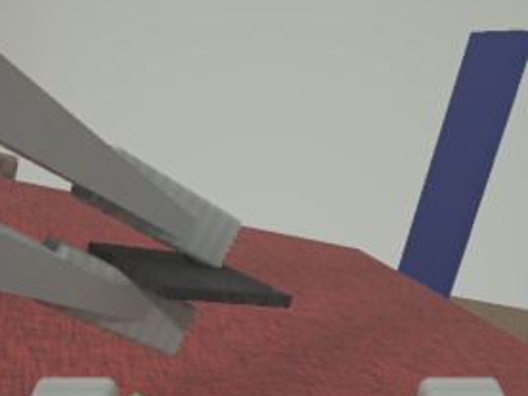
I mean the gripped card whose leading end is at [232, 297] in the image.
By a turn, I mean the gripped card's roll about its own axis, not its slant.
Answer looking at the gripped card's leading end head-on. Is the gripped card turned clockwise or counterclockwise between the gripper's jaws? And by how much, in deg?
Counterclockwise, 18 degrees
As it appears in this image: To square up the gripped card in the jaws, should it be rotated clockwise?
Yes
